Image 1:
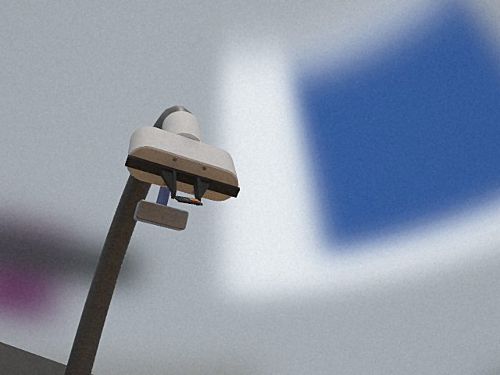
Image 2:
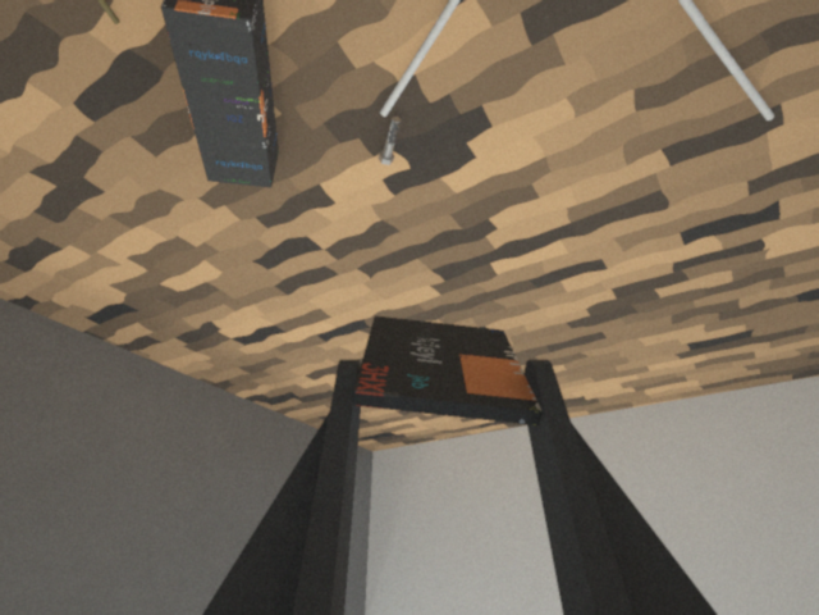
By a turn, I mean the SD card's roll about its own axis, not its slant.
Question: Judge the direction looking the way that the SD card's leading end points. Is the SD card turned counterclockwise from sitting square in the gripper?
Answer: no
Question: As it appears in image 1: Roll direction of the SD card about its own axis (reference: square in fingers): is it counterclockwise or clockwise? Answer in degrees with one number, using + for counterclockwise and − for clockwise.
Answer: 6.3
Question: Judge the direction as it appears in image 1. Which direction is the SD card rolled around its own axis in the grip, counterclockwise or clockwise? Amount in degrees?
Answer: 6.3 degrees counterclockwise
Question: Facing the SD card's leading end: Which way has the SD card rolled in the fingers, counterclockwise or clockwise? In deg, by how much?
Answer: 6.3 degrees counterclockwise
